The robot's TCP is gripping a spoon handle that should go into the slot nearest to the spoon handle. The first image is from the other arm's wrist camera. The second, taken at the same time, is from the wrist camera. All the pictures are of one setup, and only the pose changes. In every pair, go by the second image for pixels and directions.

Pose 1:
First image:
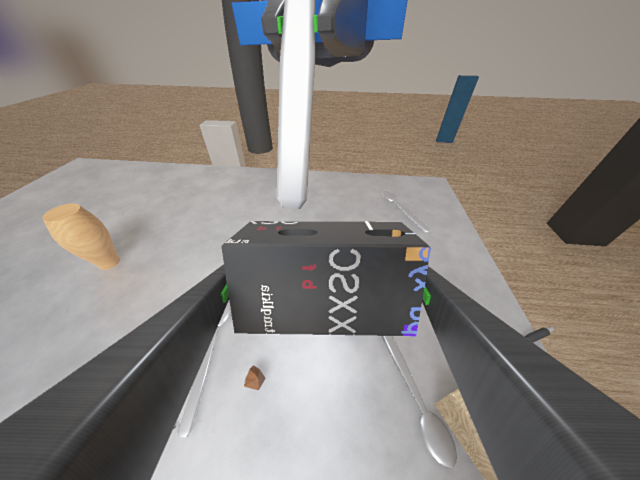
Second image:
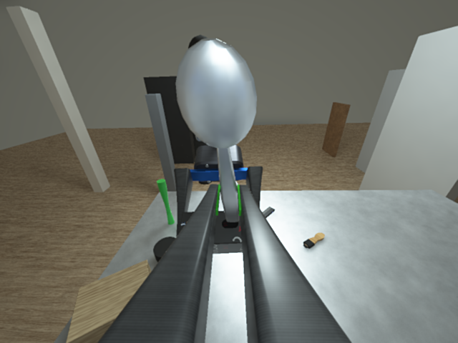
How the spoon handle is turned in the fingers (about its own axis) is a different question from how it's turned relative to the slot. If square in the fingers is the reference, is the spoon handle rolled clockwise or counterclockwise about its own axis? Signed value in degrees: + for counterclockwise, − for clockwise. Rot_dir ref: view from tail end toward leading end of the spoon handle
0
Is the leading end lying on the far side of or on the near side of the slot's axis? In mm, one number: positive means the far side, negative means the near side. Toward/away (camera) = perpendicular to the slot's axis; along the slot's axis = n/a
-0.7
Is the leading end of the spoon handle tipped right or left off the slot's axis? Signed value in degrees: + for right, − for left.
4
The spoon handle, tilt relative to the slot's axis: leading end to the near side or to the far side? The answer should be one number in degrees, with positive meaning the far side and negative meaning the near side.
4
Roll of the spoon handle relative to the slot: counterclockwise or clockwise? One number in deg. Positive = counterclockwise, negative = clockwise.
-3
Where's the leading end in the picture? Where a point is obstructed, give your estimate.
(232, 220)
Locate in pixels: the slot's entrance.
(230, 223)

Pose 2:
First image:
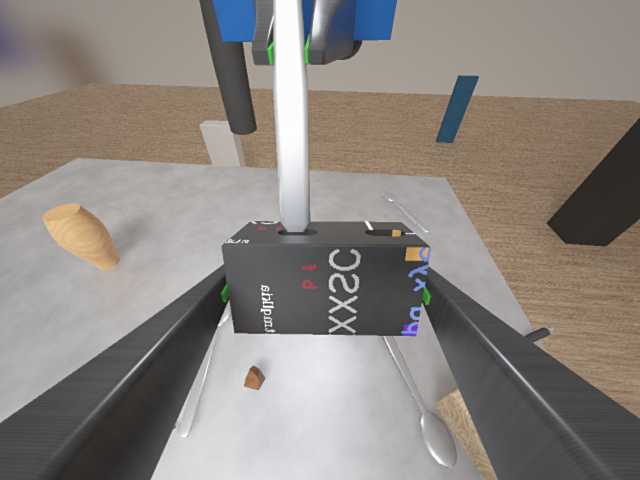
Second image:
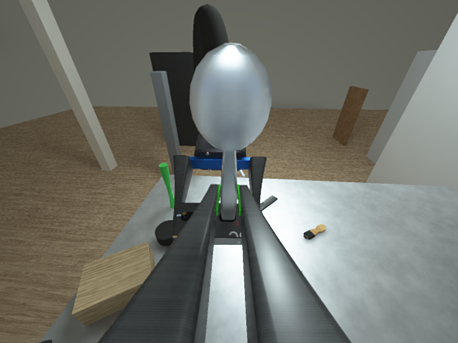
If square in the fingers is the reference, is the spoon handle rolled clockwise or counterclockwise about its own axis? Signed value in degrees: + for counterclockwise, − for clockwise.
0
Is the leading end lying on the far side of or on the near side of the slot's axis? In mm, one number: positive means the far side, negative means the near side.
-1.2
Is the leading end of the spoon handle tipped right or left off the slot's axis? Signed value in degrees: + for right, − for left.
0
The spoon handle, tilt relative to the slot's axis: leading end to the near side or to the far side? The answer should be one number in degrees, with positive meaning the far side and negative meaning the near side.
0
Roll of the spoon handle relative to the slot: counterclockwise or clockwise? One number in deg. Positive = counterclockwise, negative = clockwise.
0
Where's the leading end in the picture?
(228, 218)
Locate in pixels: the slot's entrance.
(227, 217)

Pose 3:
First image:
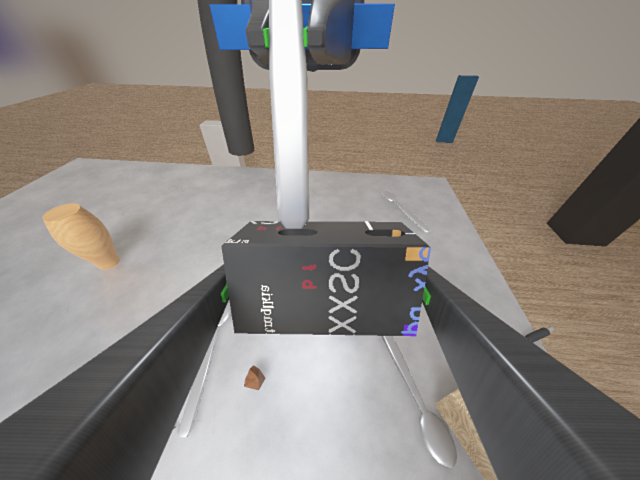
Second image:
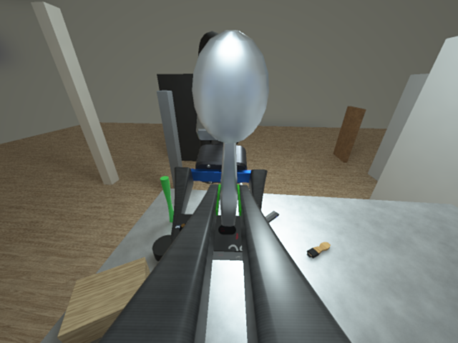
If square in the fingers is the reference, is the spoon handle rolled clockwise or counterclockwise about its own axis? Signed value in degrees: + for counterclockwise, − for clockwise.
0
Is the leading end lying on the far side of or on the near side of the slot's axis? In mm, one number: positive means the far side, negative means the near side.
3.7
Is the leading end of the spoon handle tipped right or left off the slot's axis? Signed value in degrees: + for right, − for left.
0
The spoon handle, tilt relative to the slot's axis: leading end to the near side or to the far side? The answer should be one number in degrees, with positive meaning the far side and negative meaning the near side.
0
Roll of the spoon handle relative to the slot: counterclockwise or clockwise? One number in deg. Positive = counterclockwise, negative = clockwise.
1
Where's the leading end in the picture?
(228, 224)
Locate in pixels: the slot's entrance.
(227, 229)
